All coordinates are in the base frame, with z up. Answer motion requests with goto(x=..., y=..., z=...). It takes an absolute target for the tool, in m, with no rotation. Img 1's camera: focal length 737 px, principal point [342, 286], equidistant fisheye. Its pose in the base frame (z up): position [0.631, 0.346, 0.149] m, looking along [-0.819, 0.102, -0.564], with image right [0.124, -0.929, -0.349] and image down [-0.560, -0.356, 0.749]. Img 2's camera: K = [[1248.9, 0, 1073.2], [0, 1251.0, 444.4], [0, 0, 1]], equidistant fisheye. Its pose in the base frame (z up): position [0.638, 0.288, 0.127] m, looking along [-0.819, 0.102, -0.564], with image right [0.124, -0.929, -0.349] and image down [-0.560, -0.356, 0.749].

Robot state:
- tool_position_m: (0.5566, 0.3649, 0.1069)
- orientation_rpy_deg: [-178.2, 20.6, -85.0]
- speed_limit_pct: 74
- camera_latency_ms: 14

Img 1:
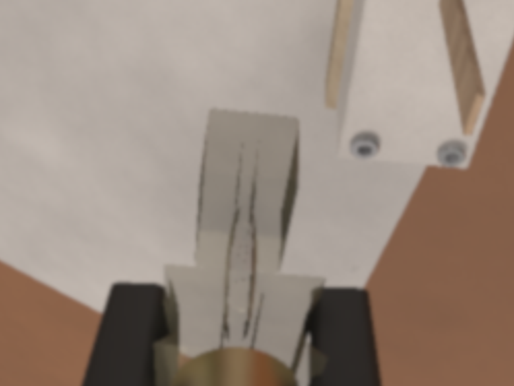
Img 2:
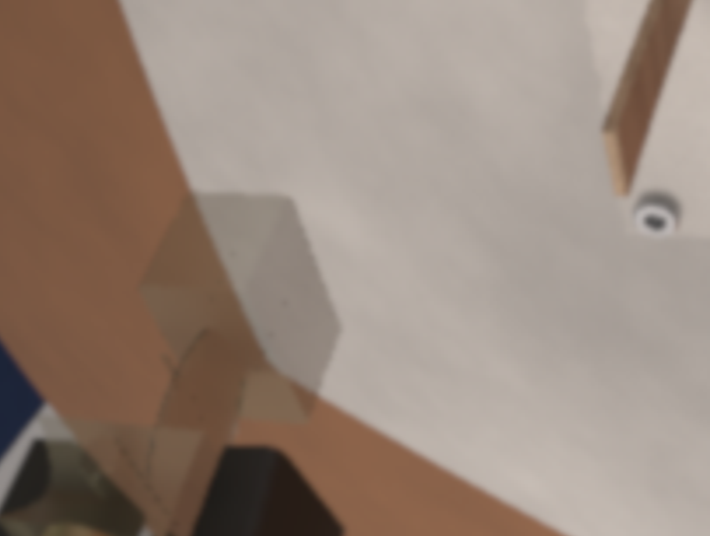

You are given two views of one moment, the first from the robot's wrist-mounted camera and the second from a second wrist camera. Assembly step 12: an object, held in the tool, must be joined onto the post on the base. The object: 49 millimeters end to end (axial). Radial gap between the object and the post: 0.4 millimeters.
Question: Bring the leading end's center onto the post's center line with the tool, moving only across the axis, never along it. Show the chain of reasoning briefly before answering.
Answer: Now at (0.5566, 0.3649, 0.1069)
Move by (0.0014, -0.0312, -0.0122)
x: 0.5566 + 0.0014 = 0.5580
y: 0.3649 - 0.0312 = 0.3337
z: 0.1069 - 0.0122 = 0.0947
So: goto(x=0.5580, y=0.3337, z=0.0947)
